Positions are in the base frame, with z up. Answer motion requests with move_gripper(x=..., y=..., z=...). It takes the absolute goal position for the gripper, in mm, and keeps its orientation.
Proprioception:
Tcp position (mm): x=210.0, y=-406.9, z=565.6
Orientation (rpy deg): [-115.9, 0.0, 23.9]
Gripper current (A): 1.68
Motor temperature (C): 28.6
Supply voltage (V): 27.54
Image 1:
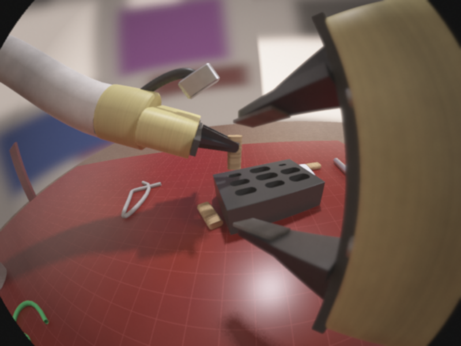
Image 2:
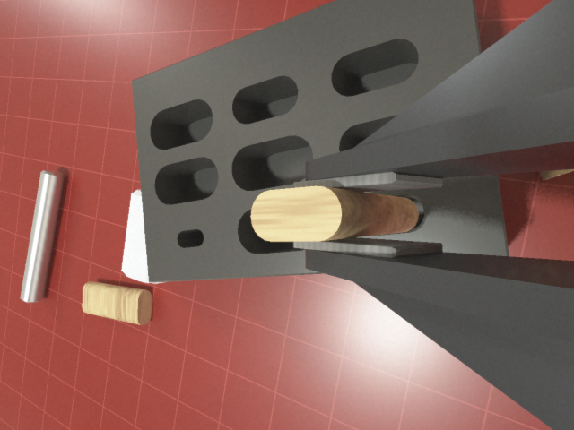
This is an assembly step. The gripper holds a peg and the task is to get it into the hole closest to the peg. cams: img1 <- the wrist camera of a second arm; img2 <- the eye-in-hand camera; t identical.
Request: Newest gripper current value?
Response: 1.68 A
